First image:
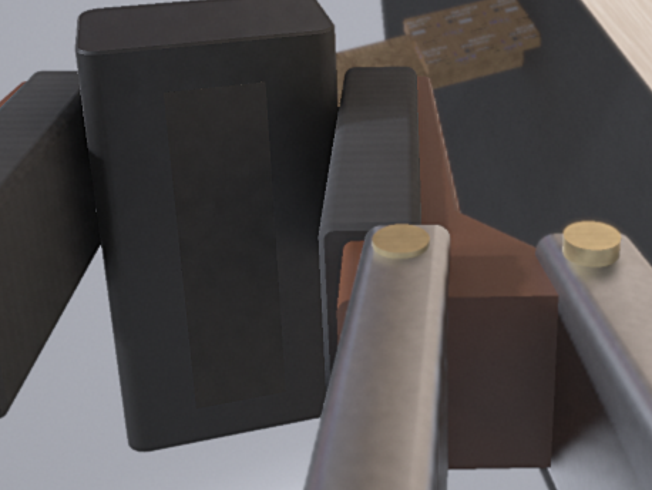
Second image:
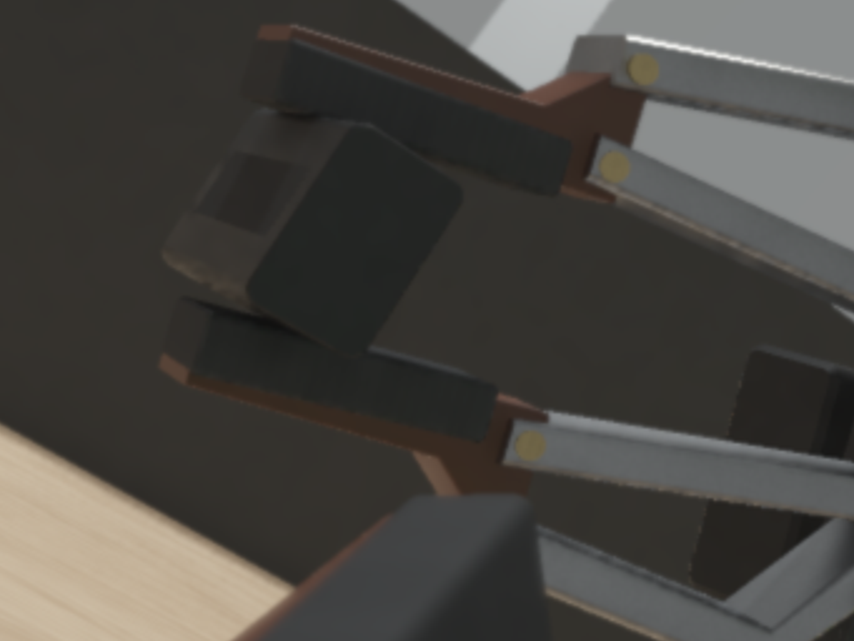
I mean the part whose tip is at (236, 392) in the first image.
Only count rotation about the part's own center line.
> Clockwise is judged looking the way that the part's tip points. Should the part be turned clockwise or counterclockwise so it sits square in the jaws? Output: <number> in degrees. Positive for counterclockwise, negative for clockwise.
-15
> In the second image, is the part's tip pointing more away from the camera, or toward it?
toward
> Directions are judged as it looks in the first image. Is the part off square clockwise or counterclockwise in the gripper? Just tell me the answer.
counterclockwise
